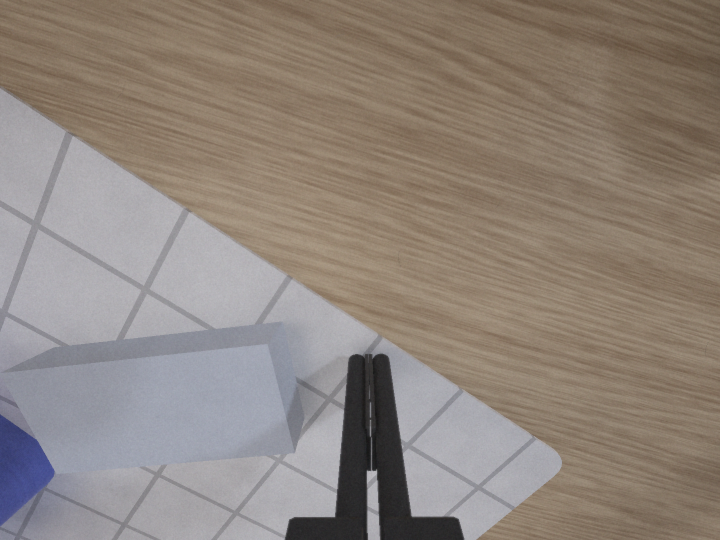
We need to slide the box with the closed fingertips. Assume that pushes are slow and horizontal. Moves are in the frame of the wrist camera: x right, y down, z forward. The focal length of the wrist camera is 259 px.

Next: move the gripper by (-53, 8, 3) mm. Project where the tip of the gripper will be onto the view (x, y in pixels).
(268, 384)

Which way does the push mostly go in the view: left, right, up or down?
left

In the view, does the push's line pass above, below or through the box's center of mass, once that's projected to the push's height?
Through it

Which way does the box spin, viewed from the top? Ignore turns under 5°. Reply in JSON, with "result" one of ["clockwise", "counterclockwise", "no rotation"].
{"result": "no rotation"}
